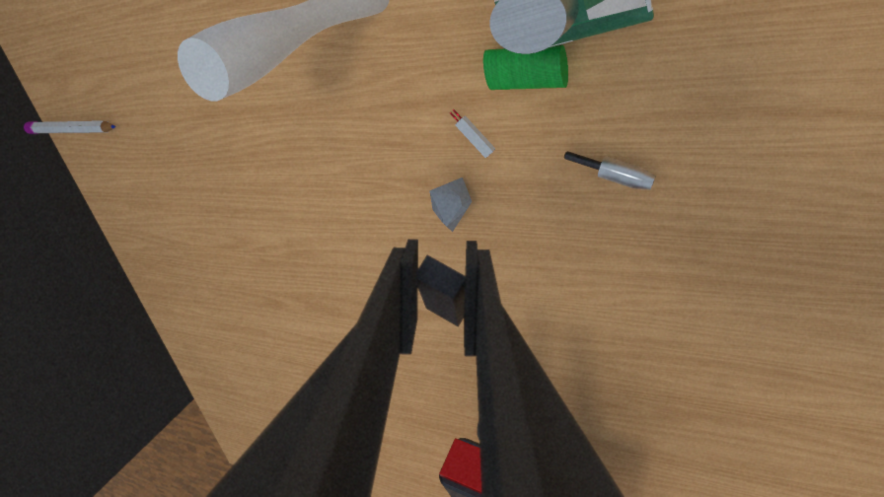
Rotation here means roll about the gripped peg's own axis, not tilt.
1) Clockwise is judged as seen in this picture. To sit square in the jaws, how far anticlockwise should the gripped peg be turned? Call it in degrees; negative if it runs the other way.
29
